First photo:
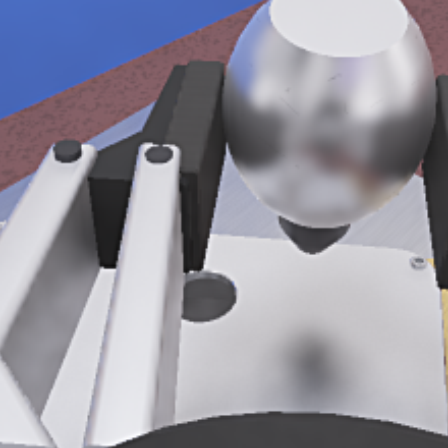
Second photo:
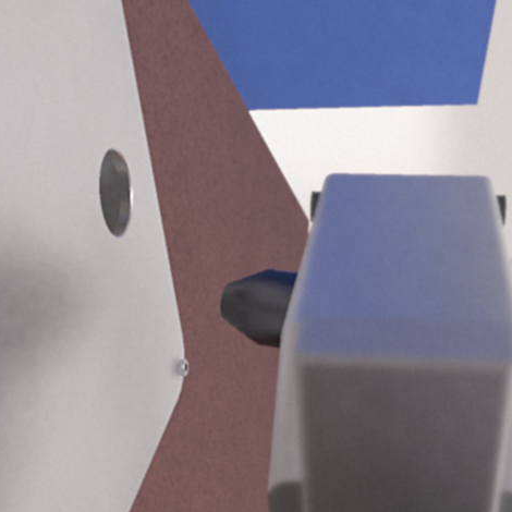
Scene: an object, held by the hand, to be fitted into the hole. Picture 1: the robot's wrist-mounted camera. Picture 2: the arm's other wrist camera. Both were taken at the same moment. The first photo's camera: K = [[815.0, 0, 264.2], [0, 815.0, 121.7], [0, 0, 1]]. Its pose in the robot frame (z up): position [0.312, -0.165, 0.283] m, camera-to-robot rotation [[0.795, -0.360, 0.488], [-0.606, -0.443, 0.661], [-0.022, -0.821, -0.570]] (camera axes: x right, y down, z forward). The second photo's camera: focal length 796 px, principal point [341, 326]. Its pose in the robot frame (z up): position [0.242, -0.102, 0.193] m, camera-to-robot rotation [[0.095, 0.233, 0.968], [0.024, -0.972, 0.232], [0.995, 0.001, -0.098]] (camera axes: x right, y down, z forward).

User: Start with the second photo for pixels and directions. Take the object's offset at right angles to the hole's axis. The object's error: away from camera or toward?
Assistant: Away from the camera.

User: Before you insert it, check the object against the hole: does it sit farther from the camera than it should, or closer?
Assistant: Farther

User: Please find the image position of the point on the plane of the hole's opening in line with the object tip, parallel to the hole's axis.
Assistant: [146, 301]

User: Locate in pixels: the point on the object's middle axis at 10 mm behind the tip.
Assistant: [271, 307]

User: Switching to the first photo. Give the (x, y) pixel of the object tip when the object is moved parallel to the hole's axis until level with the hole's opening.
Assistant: [310, 293]

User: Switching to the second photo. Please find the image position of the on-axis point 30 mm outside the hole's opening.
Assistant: [268, 190]

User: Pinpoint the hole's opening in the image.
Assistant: [116, 193]

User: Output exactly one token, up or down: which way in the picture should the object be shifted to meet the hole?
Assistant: up

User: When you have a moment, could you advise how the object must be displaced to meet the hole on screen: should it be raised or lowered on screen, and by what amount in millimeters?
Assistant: Raised, 22 mm

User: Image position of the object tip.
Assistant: [226, 301]

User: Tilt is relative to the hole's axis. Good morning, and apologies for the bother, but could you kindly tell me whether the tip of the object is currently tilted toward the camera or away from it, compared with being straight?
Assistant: Away

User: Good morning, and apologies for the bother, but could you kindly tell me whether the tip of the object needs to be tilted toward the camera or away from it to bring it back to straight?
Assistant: Toward

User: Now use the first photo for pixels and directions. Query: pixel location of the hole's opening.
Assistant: [202, 295]

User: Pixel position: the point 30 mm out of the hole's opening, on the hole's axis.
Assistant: [193, 201]

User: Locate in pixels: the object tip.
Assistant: [311, 240]

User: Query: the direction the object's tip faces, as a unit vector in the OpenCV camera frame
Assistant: [-0.04, 0.72, 0.69]

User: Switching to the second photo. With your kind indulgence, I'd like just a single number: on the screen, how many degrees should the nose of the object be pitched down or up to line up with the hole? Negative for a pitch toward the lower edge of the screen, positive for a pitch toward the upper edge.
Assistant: -8°

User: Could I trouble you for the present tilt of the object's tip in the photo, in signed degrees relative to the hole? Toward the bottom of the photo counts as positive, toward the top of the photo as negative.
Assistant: -8°

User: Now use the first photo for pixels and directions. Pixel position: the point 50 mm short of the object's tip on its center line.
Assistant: [331, 76]
